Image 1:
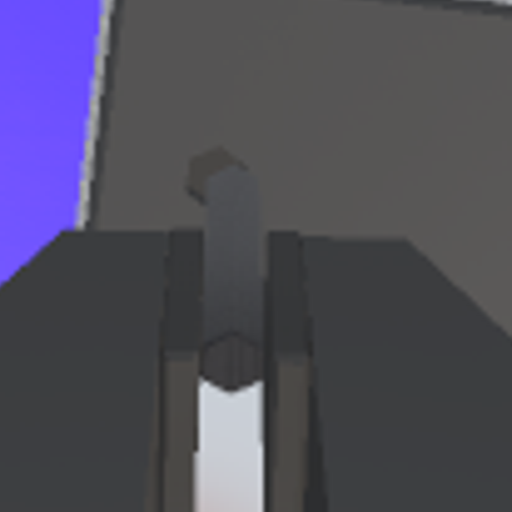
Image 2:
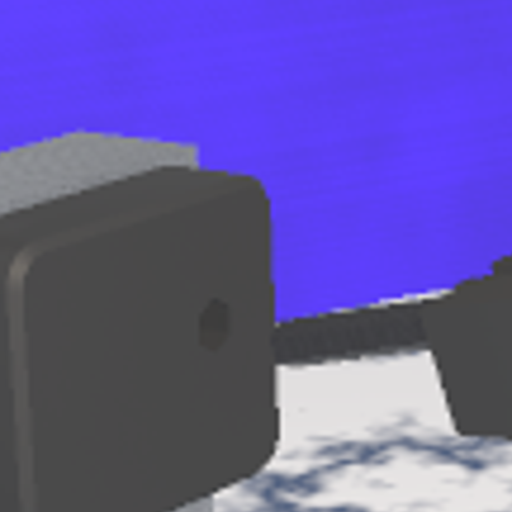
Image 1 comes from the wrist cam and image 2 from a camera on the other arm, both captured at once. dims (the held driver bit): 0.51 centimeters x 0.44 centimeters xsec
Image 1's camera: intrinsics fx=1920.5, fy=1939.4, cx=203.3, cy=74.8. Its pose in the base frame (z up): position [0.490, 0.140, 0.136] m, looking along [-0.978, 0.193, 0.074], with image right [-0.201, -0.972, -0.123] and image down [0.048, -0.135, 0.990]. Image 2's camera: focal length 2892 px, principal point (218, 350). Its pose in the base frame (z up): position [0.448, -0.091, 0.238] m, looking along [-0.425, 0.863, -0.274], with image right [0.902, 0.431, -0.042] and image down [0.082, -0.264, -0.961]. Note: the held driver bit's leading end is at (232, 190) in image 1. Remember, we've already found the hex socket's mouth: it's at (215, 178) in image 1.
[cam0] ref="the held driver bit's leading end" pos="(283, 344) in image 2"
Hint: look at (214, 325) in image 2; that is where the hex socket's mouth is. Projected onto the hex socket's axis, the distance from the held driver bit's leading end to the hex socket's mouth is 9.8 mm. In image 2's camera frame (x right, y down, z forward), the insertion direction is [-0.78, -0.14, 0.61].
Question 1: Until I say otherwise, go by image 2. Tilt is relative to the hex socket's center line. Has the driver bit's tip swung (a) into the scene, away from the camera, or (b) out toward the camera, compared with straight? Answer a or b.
a

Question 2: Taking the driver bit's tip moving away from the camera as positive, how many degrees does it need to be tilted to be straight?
-4°

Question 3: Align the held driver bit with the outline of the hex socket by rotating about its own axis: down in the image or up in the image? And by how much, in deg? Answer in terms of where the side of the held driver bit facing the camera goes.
up, 6°

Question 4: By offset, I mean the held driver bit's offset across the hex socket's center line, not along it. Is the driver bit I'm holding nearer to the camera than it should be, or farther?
It's nearer than it should be.

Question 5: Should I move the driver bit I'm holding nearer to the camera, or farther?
I should move it farther.

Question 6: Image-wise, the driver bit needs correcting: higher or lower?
Higher

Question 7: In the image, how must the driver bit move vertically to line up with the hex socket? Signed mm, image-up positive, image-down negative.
+0.8 mm
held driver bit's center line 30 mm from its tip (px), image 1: (232, 351)
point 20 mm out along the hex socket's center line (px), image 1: (224, 211)
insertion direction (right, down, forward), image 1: [-0.03, -0.08, 1.00]
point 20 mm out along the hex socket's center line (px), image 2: (369, 352)
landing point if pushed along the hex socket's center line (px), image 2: (208, 331)
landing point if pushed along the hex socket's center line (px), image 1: (228, 175)

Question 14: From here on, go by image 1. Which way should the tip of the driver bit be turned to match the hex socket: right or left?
Left

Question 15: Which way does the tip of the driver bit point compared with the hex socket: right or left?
Right
